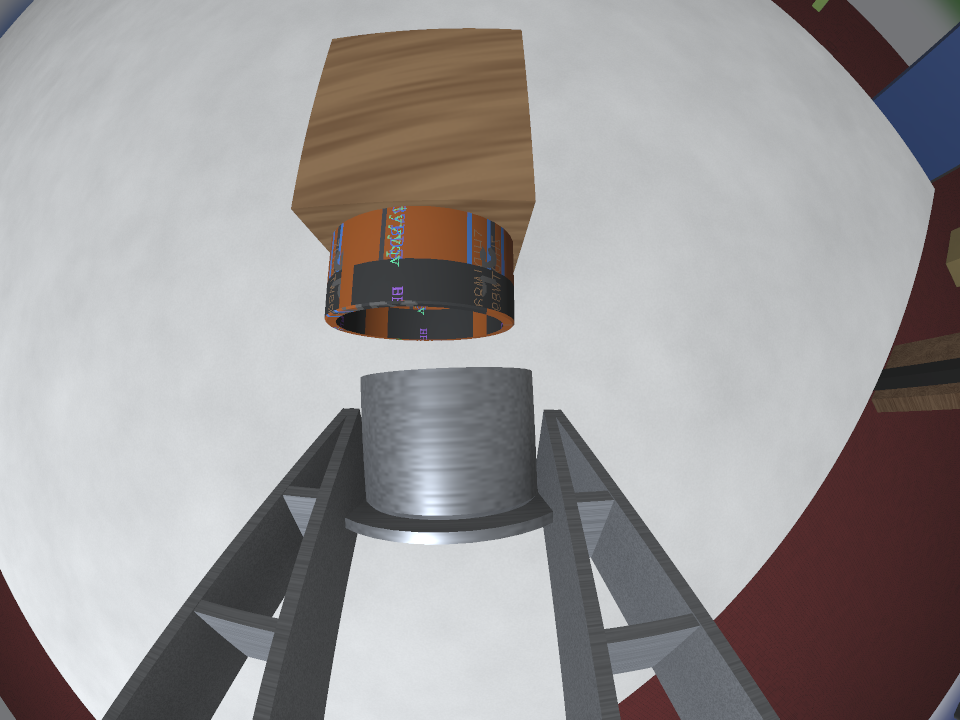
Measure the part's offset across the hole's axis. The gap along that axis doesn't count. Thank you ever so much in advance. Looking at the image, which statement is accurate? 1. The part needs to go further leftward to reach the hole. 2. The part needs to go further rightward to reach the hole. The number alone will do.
1
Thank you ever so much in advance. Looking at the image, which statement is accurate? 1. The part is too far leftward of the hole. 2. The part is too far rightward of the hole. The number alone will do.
2
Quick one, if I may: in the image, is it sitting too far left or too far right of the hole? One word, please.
right
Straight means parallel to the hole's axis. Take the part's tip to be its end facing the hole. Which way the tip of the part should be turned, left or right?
It should be turned to the right.
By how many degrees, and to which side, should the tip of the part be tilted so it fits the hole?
3° to the right
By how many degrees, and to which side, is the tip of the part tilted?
3° to the left
